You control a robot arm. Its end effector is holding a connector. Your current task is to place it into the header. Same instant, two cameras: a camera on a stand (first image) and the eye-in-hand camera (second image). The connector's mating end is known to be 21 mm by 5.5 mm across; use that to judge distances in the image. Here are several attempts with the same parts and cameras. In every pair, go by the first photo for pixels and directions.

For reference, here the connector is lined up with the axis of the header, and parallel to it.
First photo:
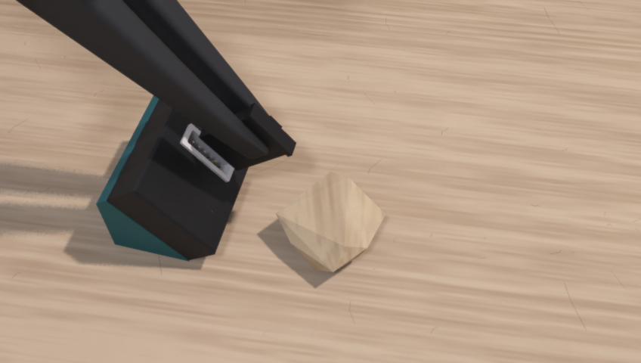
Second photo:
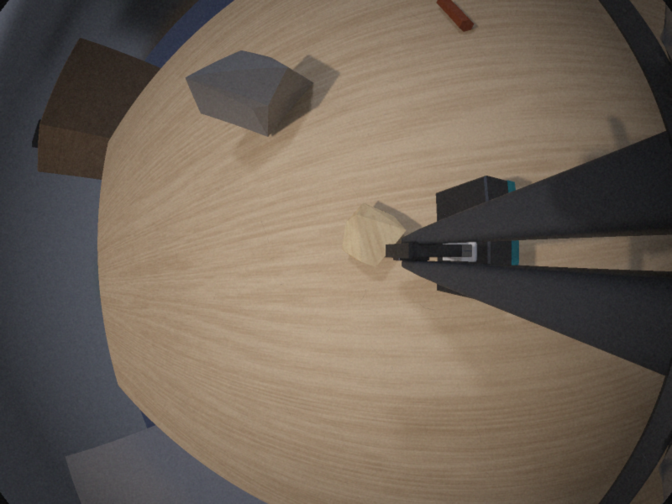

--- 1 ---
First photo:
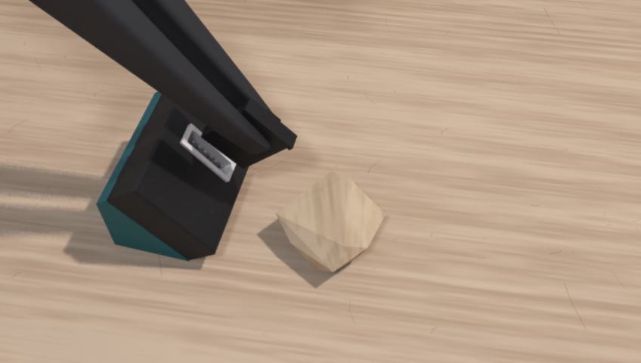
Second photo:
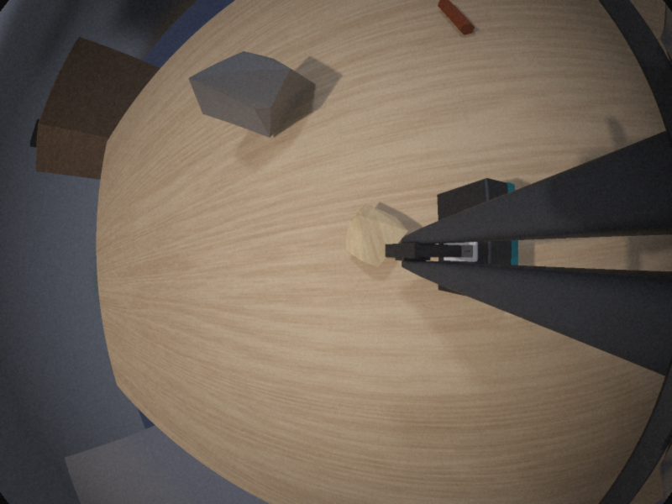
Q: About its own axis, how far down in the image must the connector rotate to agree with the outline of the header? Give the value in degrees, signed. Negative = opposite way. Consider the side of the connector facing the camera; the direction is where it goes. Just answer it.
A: +0.1

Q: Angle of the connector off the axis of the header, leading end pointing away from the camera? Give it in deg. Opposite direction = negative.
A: +4.3

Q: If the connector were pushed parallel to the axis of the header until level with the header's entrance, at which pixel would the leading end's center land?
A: (210, 153)
